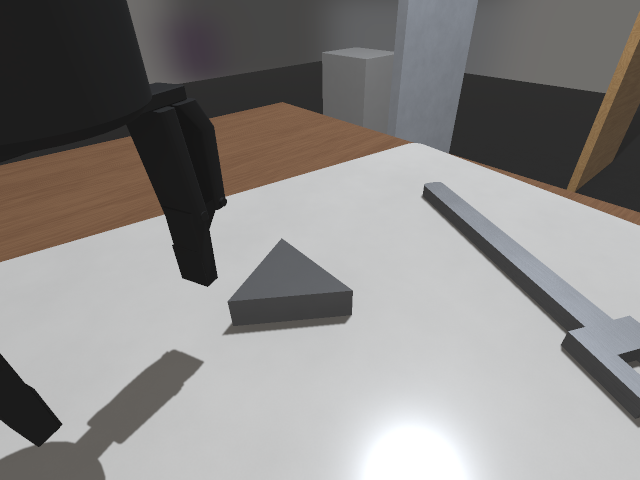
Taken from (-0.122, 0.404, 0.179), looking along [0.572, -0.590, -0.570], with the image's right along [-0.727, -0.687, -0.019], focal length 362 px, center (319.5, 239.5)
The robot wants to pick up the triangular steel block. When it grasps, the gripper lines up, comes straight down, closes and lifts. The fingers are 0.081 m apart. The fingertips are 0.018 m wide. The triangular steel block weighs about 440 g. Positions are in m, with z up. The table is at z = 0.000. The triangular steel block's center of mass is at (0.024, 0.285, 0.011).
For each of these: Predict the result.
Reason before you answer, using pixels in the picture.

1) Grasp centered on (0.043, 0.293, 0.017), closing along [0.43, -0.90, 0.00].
Open fingertips: (231, 314) and (282, 241)
Their height above the table: 0.017 m
Way in: clear.
The fingers overlap it by 0.005 m from their tips.
Width at the pads: 0.072 m
Once gripped, the pads press on it head-on.
Weight: about 440 g
Center of mass: (288, 286), 0.020 m horizontally from the middle of where it's gripped
The pads can hold that.
Answer: It's held firmly, and lifts cleanly.
